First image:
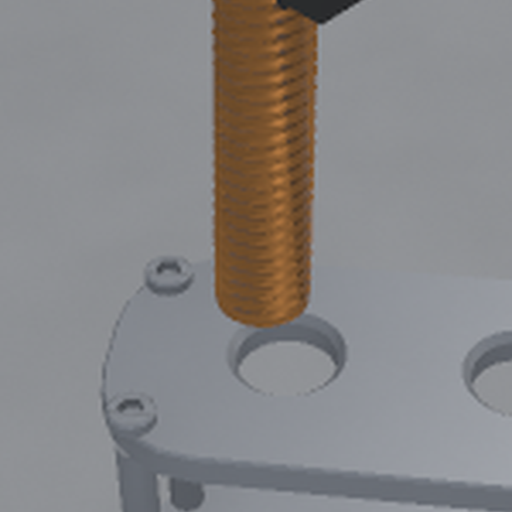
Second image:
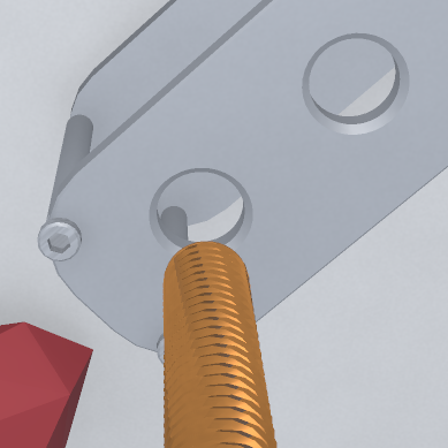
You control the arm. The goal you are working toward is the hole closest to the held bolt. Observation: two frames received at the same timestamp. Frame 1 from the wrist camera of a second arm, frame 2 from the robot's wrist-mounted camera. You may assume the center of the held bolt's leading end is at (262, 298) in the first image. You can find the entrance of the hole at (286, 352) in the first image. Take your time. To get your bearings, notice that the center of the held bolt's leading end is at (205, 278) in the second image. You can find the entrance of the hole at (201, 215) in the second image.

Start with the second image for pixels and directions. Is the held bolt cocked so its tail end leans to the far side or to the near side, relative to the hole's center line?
Near side
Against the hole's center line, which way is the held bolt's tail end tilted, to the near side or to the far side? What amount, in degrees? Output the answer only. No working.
3° to the near side
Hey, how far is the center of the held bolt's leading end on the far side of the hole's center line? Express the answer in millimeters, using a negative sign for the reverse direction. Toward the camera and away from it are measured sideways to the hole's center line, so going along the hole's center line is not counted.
3.7
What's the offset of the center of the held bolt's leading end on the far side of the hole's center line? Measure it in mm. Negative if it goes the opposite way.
3.7
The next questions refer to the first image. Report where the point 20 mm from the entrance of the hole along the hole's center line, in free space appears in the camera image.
(282, 235)
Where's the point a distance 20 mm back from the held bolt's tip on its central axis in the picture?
(263, 168)
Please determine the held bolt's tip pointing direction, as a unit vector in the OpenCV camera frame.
[0.02, 0.82, 0.58]
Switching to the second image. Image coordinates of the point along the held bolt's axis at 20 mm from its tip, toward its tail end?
(212, 353)
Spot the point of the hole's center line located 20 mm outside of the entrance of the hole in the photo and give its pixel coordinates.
(206, 284)
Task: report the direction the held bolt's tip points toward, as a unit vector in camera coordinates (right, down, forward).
[-0.02, -0.25, 0.97]
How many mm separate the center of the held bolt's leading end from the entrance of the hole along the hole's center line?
12.0 mm
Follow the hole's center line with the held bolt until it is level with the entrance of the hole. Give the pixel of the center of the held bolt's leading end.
(202, 238)
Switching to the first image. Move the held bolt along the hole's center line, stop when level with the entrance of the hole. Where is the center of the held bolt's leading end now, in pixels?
(265, 367)
